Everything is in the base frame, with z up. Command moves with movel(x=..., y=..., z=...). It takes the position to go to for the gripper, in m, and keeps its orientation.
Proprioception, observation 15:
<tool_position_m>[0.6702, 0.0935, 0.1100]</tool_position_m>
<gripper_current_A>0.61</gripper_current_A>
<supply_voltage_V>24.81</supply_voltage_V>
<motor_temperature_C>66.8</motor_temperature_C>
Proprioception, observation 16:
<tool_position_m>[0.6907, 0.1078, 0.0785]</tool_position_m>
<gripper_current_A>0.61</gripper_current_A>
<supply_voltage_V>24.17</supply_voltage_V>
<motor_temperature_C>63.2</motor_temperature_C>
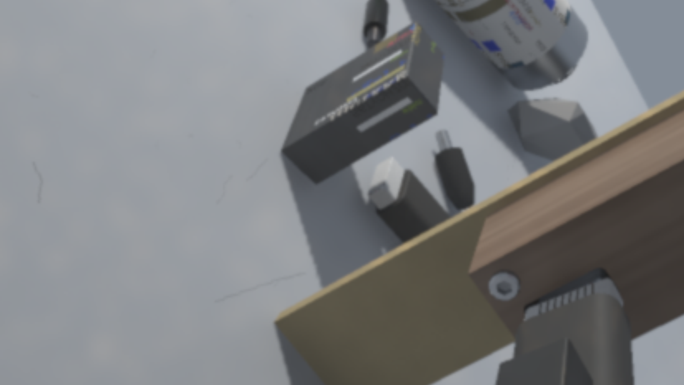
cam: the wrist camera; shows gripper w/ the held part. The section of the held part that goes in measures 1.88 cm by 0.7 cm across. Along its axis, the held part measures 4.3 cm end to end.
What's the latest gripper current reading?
0.61 A
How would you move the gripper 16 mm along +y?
movel(x=0.6907, y=0.1238, z=0.0785)
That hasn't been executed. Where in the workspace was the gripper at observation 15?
[0.6702, 0.0935, 0.1100]
